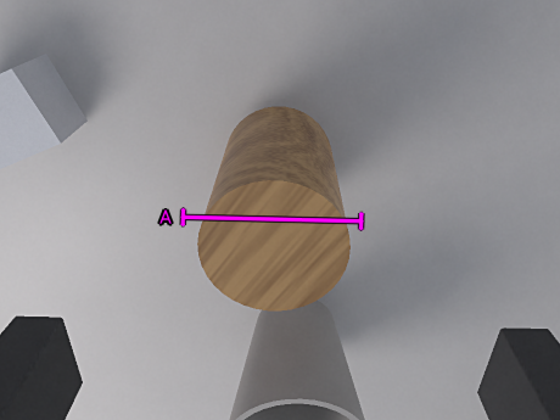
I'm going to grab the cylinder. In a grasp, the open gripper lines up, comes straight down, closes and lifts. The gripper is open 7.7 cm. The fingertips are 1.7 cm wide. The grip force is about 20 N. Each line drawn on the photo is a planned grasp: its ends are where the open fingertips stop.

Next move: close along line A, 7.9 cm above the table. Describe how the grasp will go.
It's held firmly, and lifts cleanly.
